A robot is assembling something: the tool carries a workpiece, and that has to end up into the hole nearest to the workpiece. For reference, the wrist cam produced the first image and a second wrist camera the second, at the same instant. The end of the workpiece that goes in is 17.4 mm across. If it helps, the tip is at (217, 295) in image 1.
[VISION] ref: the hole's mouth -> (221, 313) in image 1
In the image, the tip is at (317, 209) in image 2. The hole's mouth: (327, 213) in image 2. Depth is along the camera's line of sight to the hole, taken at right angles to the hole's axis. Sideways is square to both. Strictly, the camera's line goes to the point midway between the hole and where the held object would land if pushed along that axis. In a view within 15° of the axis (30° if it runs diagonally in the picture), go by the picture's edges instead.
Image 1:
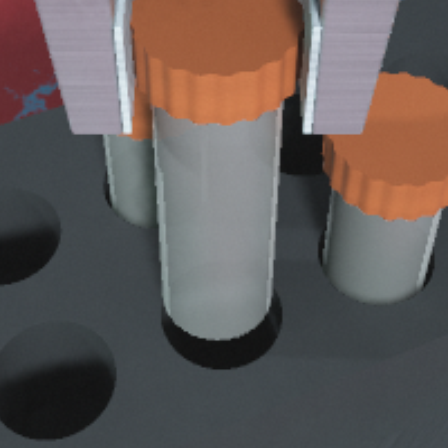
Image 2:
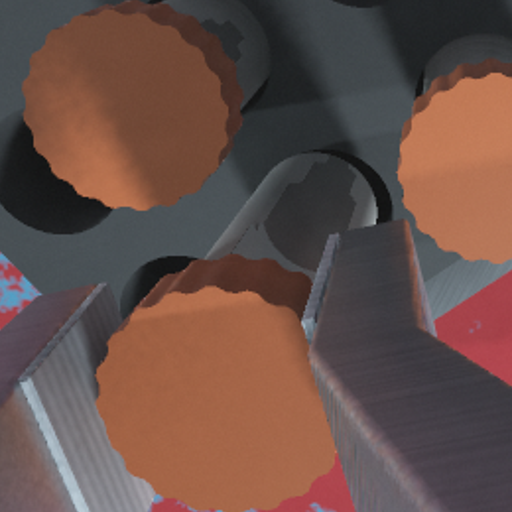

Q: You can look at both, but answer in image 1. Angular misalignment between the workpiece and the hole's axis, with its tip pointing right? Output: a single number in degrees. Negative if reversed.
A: 0.0
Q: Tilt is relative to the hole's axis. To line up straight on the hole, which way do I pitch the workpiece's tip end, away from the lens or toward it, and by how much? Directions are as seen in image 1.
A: Away from the lens, 3.2°
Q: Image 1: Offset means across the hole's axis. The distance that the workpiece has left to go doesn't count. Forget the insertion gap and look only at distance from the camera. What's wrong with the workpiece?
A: Too far from the camera.
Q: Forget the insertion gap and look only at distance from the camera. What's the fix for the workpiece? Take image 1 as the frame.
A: Move it toward the camera.
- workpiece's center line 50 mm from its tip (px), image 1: (217, 71)
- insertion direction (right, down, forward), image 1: [0.00, 0.70, 0.71]
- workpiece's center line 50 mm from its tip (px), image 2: (246, 356)
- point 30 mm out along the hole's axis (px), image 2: (299, 297)
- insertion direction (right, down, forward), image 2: [-0.01, -0.38, 0.93]
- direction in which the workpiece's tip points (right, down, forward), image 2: [0.00, -0.33, 0.95]
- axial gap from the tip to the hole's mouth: 2.6 mm
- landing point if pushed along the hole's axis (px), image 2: (319, 203)
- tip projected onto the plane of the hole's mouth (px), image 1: (217, 304)
